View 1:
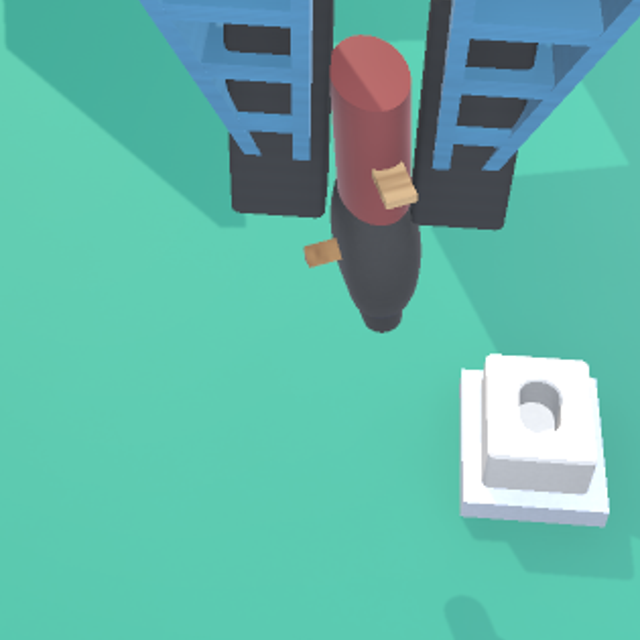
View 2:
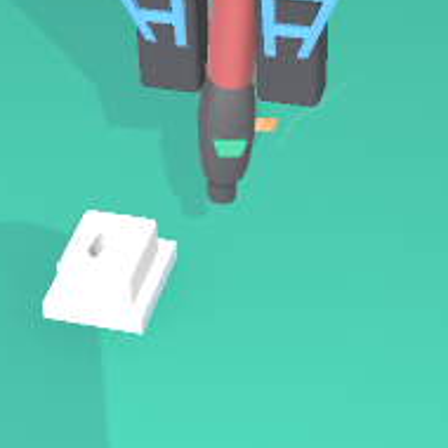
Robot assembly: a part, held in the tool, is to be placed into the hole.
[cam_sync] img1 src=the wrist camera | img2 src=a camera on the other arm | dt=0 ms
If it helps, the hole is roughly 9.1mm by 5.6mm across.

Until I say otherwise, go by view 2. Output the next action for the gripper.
Tilt the part's rear end 6 degrees to the left and 5 degrees toward the viewer, pivoting on its tip. Turn it 21 degrees clockwise, as seen from its rear end. Move the part 21.6 mm to the left and 8.8 mm away from the viewer. Then push it straight in.
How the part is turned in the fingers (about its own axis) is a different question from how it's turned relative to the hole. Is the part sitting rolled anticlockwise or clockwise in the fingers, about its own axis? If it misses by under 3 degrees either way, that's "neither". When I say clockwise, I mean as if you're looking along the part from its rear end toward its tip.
anticlockwise
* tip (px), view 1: [378, 307]
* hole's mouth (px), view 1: [540, 406]
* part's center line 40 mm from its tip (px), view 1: [369, 82]
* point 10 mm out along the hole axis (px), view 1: [551, 359]
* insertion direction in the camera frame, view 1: [-0.02, 0.68, 0.73]
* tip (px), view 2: [220, 192]
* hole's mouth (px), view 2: [106, 243]
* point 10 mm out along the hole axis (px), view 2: [102, 201]
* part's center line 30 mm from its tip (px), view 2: [233, 37]
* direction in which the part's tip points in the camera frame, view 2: [-0.04, 0.77, 0.64]
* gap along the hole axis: 16.8 mm
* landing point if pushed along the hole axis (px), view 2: [224, 264]
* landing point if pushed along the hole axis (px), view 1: [371, 388]
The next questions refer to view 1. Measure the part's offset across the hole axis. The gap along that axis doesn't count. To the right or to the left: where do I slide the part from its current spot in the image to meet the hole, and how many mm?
To the right, 23.2 mm
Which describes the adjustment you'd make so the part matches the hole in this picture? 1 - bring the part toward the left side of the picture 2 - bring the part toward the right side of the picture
2
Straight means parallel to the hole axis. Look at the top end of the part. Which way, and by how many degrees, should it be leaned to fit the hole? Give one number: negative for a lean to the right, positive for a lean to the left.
-3°
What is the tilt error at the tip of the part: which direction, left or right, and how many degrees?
Right, 3°
